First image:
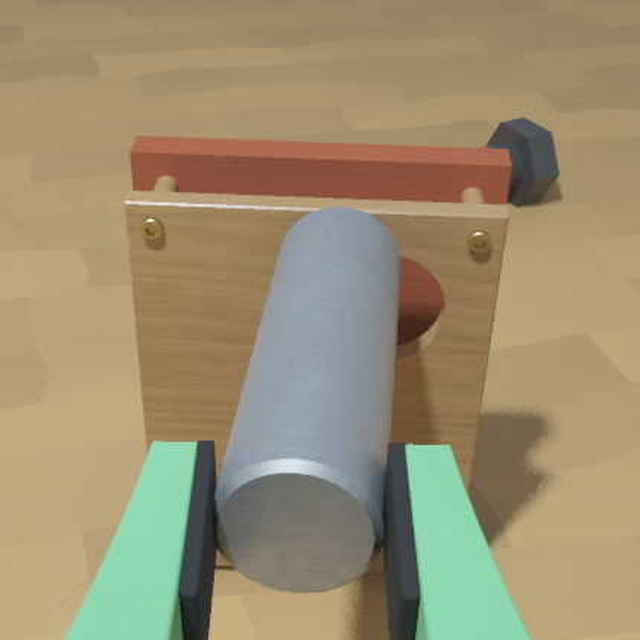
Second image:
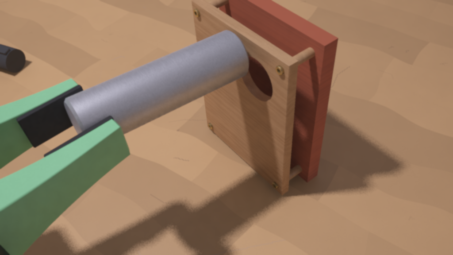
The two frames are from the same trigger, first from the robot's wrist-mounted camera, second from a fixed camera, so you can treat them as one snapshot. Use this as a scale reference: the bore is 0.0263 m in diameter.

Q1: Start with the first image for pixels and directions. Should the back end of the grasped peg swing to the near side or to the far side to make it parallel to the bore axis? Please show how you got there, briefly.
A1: If it were straight, the grasped peg would be seen about 28° from end-on
It's seen about 27° from end-on
Its back end leans 28 - 27 = 1° to the near side, so its leading end points to the far side
=> far side
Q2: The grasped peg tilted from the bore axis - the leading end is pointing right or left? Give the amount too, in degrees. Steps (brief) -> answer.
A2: Leading end at (340, 261)
50 mm back along its center line: (318, 395)
If it were straight, that would be at (332, 403)
The difference has a component of 14.4 px left
At about 5.95 px/mm, that's 14.4 / 5.95 = 2.4 mm
Its back end leans asin(2.4 / 50) = 3° that way, so its leading end points right
=> right, 3°
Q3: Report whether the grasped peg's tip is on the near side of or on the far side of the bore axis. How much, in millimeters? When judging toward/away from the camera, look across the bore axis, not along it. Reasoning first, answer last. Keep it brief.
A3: The first image: leading end at (340, 261), bore at (384, 309)
The second image: leading end at (235, 52), bore at (255, 79)
Let g be the gap along the axis, d the offset away from the first image's camera, and s the offset to the right in the first image
s ≈ -9.4 mm
In the first image it looks -10.1 mm out along the axis: 0.51 g + 0.86 d + 0.03 s = -10.1
In the second image it looks 2.2 mm out along the axis: 0.87 g + 0.36 d - 0.34 s = 2.2
Solving: g = 4.7 mm, d = -14.2 mm
=> near side, 14.2 mm
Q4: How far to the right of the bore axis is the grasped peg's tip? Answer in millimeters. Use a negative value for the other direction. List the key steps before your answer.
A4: Leading end at (340, 261), bore at (384, 309)
Gap along the axis ≈ 4.6 mm
Pushed straight in, it lands at (340, 250)
Its miss has a component of 44.5 px left
Scale that way ≈ 4.73 px/mm
Offset = 44.5 / 4.73 = 9.4 mm
=> -9.4
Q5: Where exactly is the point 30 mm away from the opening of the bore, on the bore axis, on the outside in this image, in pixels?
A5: (385, 389)
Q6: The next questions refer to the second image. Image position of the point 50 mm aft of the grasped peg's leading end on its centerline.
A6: (148, 92)
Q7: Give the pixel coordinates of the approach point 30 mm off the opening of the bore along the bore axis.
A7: (209, 105)
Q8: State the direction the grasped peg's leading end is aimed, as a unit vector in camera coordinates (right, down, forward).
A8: [0.82, -0.43, 0.38]
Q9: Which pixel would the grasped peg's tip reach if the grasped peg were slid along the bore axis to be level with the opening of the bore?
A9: (242, 49)
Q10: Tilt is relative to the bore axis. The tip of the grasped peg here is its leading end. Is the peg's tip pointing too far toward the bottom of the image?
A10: Yes
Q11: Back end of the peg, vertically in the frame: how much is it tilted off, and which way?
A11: 3°, up
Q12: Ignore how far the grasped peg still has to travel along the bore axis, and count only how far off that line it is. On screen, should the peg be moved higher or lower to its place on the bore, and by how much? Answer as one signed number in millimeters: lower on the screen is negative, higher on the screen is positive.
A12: -16.7 mm
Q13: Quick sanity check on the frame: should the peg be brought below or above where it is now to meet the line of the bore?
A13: Below
